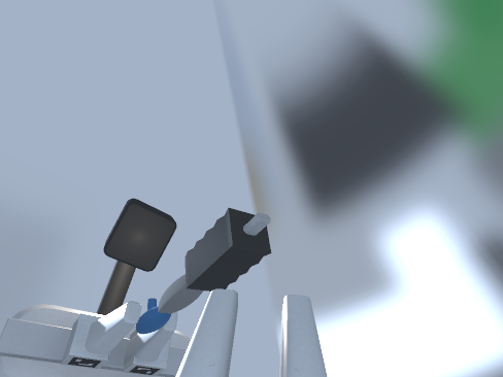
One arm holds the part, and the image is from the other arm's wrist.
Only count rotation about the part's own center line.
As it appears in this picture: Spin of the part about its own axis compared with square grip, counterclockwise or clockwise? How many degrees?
counterclockwise, 9°
